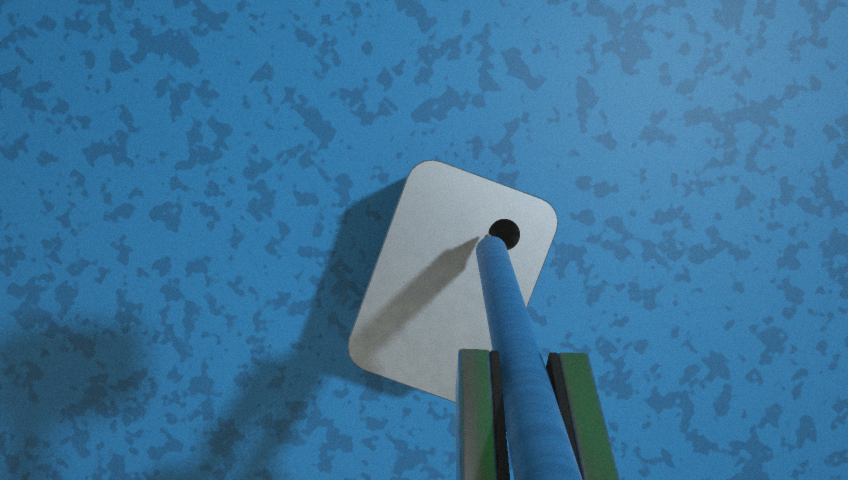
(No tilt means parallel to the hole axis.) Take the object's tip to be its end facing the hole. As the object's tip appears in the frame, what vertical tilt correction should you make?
Tip tilted down
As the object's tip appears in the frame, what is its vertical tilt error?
Tip tilted up
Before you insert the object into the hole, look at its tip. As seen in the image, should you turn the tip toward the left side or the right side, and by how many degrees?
The left side, 2 degrees
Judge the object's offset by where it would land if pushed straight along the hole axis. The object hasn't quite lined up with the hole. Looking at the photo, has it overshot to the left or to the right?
It has overshot to the left.
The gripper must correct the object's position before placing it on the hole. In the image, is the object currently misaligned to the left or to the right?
To the left
